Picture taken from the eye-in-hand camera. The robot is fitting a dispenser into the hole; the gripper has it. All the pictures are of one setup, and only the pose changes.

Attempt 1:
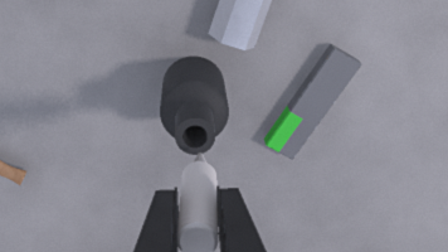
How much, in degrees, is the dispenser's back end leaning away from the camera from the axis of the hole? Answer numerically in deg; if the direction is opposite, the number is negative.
-1

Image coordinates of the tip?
(200, 154)

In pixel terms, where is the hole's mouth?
(195, 136)

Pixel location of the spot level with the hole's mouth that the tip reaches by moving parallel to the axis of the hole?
(199, 147)

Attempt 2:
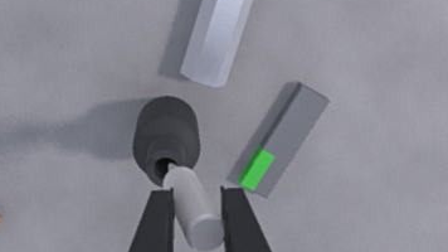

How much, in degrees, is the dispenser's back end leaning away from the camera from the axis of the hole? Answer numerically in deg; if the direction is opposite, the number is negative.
-1

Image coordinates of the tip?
(171, 165)

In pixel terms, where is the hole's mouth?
(165, 168)

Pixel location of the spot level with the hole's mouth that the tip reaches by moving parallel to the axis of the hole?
(171, 159)

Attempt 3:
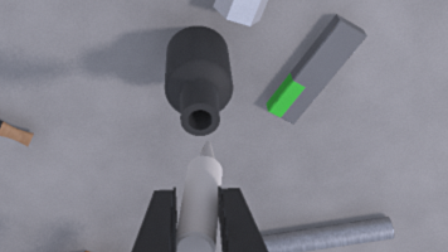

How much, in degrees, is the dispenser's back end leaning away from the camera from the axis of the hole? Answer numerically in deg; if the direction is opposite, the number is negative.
-3

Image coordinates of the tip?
(208, 142)

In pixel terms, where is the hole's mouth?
(200, 120)

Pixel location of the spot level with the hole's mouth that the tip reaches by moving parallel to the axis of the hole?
(207, 124)

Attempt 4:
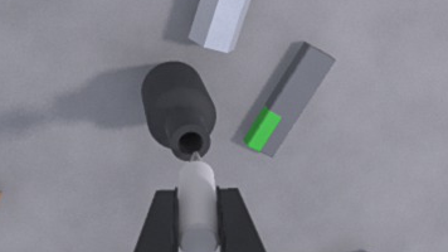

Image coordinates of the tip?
(195, 153)

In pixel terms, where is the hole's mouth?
(190, 143)

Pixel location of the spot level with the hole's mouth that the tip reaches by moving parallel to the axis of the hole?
(194, 150)

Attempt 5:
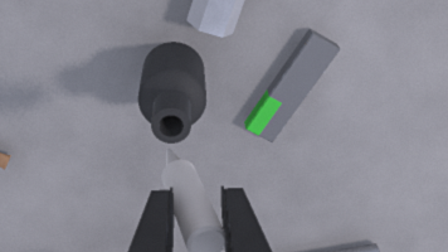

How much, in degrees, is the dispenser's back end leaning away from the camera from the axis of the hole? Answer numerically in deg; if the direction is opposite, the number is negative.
-1

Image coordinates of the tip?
(168, 150)

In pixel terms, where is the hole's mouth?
(171, 126)

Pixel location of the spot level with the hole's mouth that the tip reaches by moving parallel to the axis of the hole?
(169, 137)

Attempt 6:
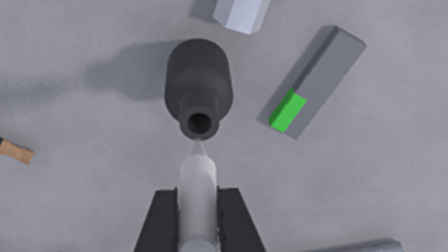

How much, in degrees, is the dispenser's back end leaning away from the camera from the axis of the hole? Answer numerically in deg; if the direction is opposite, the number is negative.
6

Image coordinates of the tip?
(198, 139)

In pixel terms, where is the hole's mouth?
(199, 123)

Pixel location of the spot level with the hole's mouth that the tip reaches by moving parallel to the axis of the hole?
(198, 127)

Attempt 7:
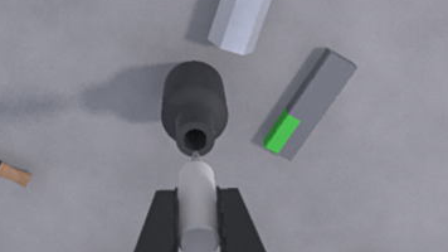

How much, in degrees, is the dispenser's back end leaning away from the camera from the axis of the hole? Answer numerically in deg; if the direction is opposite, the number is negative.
0

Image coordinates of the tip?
(195, 153)

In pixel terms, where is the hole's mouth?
(195, 139)

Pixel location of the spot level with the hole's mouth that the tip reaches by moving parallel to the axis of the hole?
(195, 139)
